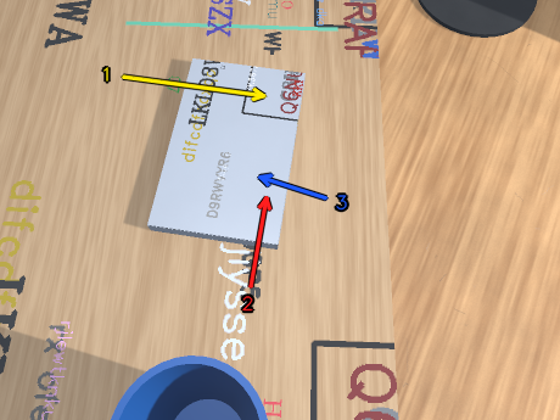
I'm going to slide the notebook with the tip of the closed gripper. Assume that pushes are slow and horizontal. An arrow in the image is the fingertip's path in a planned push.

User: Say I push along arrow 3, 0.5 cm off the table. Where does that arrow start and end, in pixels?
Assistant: From [325, 198] to [260, 177]

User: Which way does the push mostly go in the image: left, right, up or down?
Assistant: left

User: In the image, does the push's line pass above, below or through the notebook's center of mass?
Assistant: Below it

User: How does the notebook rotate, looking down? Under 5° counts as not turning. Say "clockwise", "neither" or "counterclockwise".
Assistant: clockwise
